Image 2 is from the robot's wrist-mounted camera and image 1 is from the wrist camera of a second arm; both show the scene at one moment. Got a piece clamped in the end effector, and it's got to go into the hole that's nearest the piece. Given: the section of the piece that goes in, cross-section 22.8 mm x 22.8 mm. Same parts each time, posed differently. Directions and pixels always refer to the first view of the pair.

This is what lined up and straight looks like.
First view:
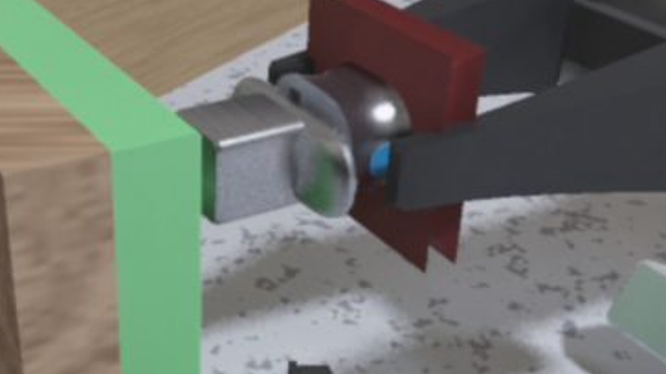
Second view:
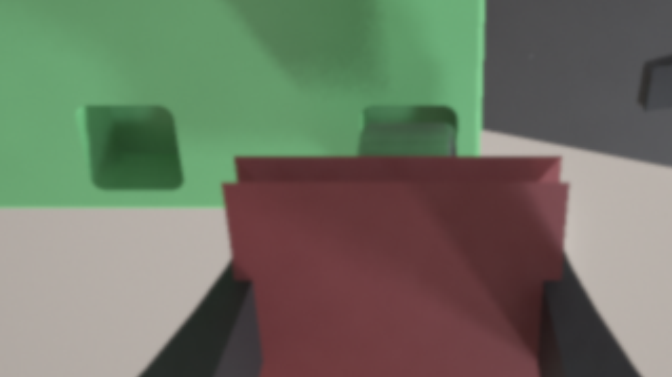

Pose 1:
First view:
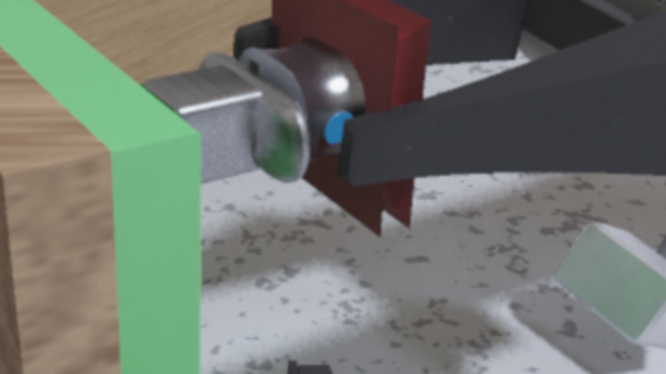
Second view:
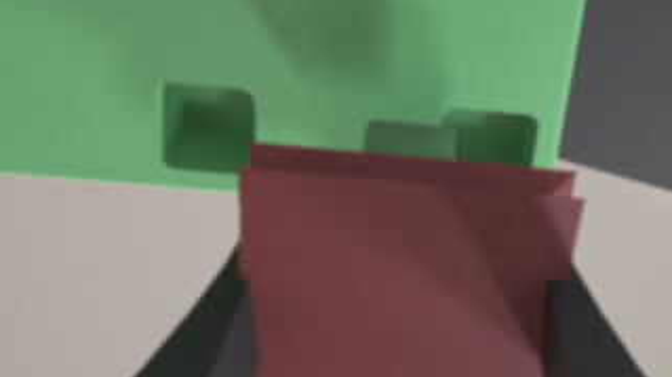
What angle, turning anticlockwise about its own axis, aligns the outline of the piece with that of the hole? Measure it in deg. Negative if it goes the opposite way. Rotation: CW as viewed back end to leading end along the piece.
1
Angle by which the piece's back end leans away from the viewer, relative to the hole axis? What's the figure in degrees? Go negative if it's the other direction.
-1
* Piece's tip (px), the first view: (157, 135)

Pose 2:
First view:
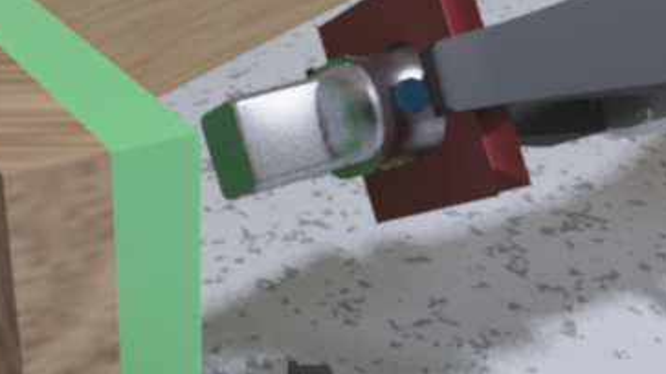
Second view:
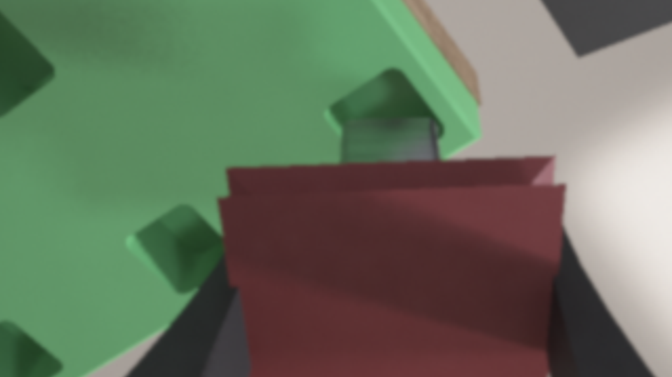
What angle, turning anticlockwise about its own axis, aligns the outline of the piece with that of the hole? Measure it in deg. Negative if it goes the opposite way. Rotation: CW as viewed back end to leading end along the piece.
34
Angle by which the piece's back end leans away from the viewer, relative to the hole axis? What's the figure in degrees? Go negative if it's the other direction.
-3
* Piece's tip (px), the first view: (227, 152)

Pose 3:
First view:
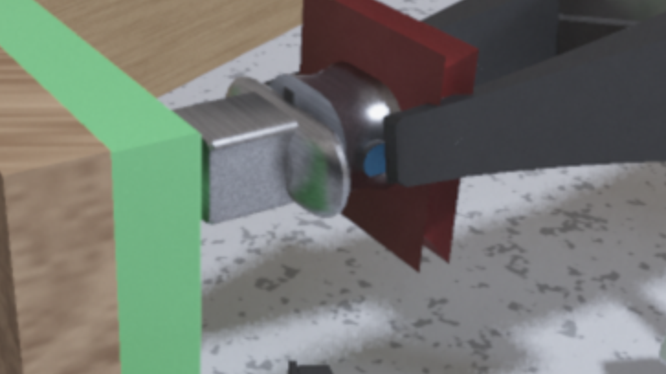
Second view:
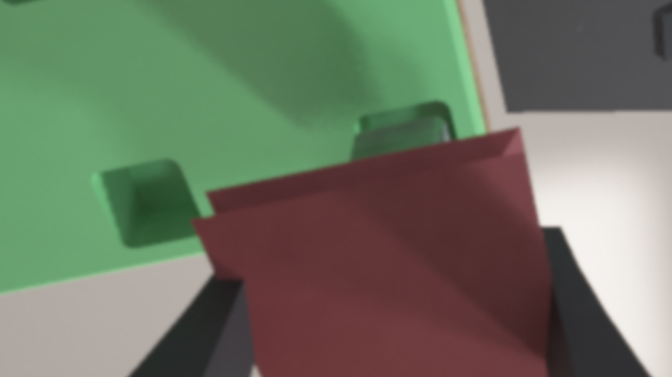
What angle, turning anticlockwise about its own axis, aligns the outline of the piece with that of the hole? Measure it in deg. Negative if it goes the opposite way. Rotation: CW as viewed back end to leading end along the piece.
0
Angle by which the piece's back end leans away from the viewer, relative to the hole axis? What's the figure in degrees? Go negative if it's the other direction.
0
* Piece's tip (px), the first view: (187, 167)

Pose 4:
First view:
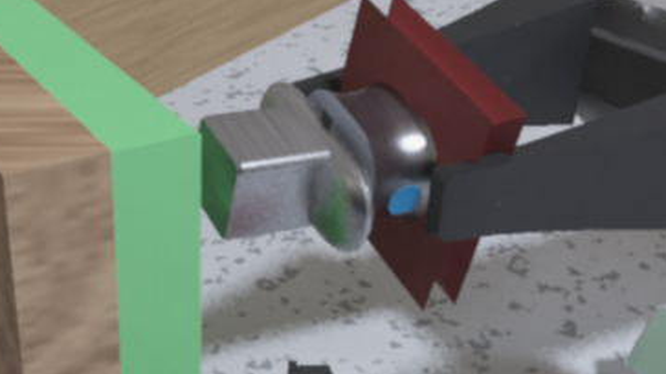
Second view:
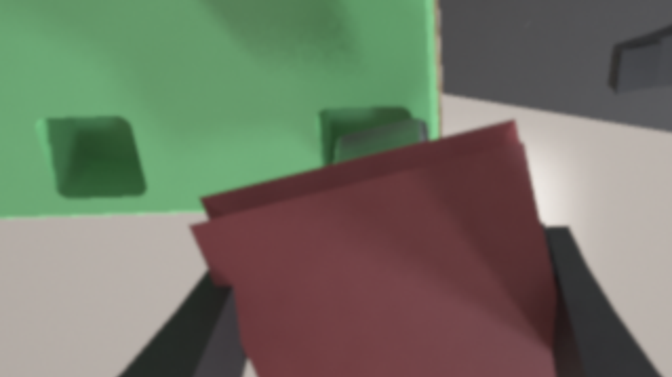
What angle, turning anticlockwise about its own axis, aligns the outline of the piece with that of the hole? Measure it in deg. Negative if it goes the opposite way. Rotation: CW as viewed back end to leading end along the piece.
-11
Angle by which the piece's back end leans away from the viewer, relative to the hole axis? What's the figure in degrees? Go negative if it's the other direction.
-2
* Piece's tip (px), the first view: (212, 178)

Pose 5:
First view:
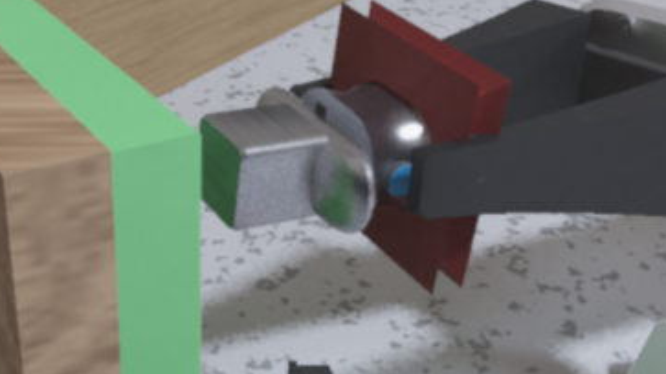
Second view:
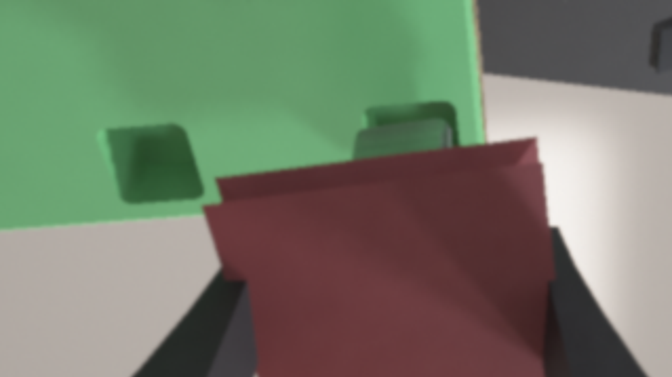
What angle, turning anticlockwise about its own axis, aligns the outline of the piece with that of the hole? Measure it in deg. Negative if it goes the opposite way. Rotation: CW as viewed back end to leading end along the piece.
-2
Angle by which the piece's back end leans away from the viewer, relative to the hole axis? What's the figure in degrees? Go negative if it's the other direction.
1
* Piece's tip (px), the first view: (216, 172)
